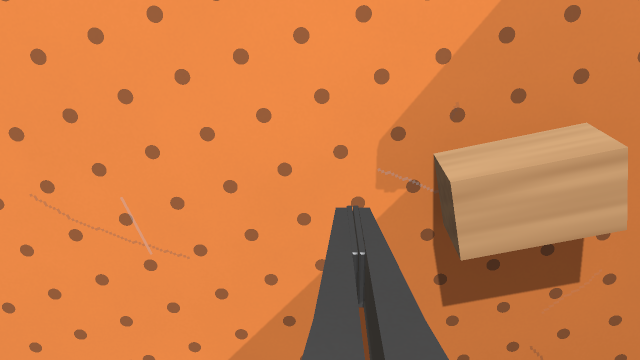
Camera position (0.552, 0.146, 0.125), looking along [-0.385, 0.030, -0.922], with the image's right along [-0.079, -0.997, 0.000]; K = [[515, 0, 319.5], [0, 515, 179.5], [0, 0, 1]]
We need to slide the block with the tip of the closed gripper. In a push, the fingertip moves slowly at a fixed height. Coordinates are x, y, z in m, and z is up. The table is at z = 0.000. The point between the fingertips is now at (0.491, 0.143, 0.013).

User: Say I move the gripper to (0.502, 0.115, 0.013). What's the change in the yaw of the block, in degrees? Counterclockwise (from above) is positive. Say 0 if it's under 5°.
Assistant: -14

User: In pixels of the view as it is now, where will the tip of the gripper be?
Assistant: (468, 183)

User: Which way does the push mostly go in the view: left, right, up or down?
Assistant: right

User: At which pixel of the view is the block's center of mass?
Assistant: (525, 189)

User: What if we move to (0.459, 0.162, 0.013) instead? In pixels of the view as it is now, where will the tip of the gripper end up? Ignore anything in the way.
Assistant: (290, 341)

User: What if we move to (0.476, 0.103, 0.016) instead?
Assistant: (518, 279)
